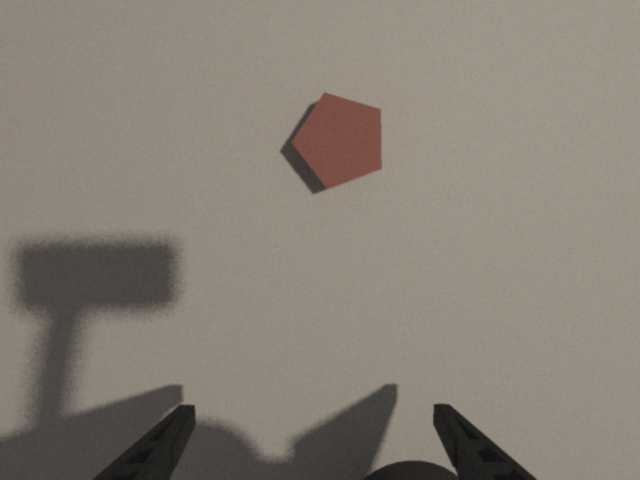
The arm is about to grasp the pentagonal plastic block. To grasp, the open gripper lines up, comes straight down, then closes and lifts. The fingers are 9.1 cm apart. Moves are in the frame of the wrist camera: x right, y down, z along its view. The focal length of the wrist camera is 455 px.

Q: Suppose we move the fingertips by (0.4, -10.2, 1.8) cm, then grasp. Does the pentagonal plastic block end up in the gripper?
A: Yes.
